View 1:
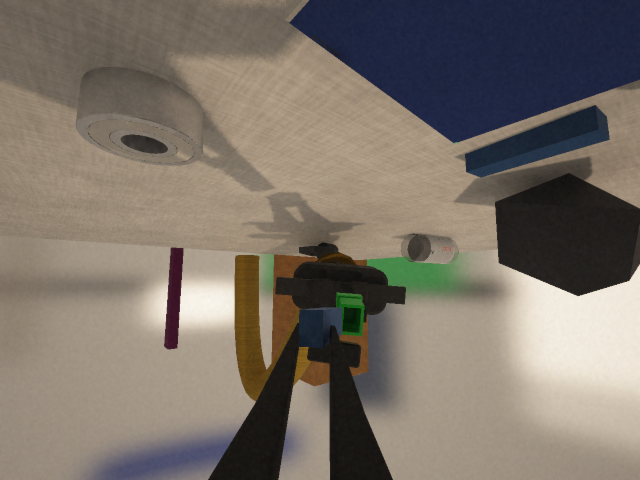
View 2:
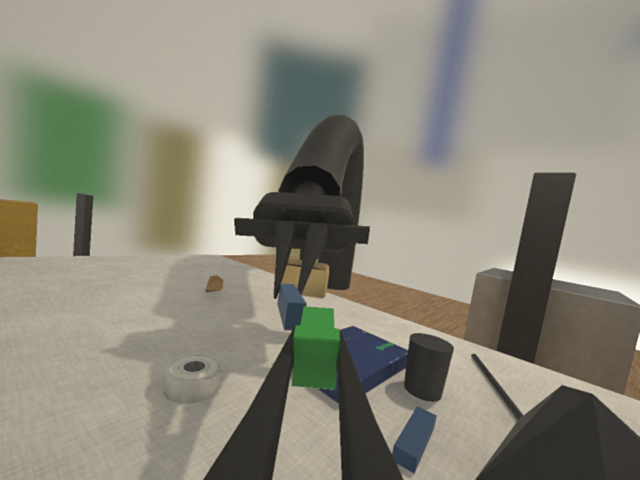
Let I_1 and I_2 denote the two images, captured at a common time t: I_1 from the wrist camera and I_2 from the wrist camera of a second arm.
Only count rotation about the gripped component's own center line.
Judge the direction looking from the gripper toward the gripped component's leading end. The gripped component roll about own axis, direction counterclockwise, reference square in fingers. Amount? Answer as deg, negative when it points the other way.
4

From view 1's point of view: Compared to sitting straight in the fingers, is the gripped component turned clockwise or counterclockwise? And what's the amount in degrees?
4° counterclockwise
